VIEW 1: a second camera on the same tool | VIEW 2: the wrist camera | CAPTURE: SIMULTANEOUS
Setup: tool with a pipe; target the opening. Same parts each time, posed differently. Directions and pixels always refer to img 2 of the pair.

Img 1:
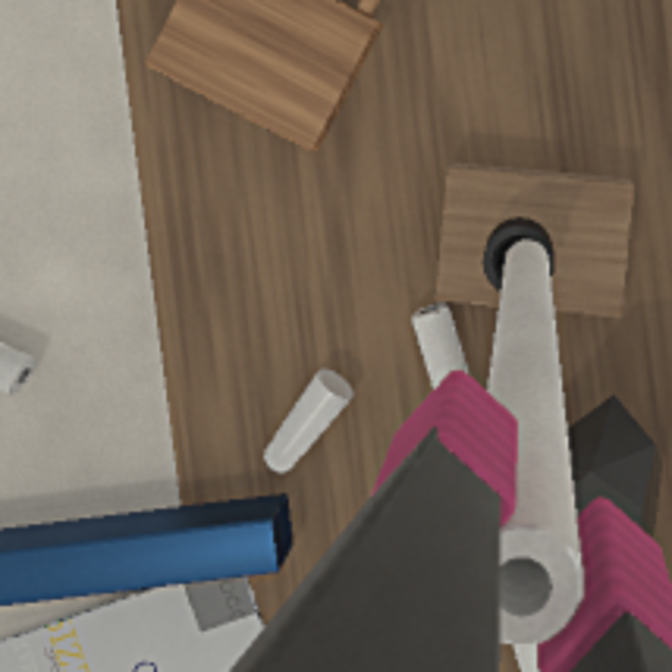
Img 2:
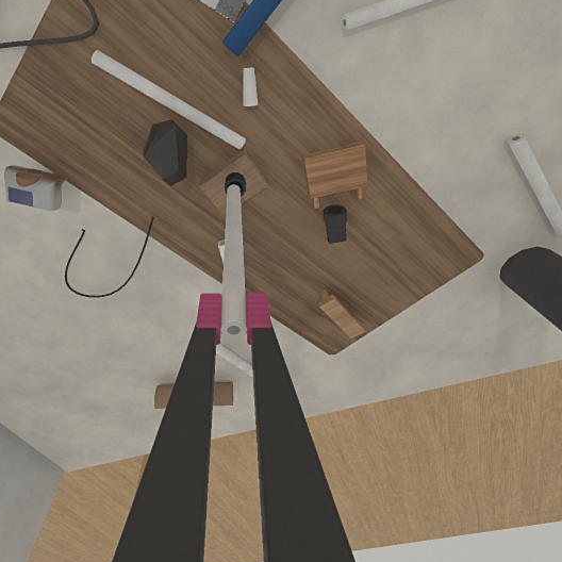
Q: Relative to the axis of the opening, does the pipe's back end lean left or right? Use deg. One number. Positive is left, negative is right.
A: 0

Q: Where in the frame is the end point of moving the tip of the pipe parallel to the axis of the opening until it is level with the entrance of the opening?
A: x=233, y=190

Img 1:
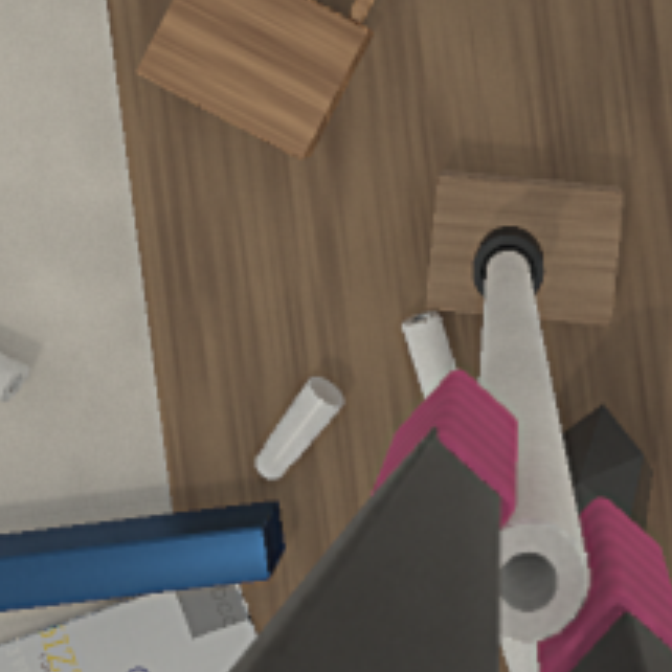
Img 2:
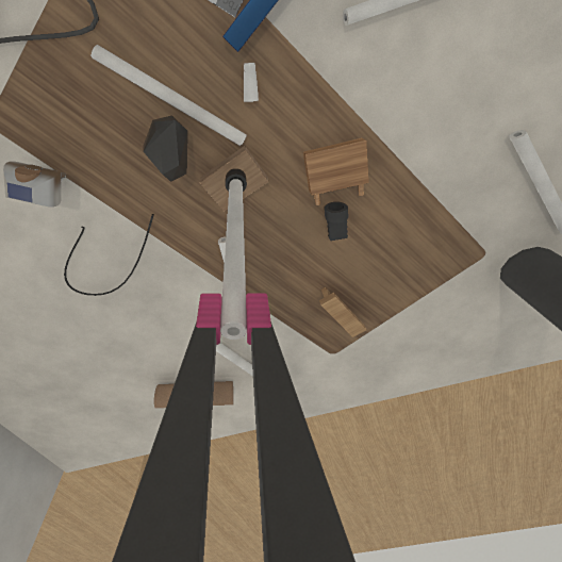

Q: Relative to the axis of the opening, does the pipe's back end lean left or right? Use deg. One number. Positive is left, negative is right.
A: +1

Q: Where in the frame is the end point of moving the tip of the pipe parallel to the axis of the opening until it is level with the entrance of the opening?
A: x=235, y=184
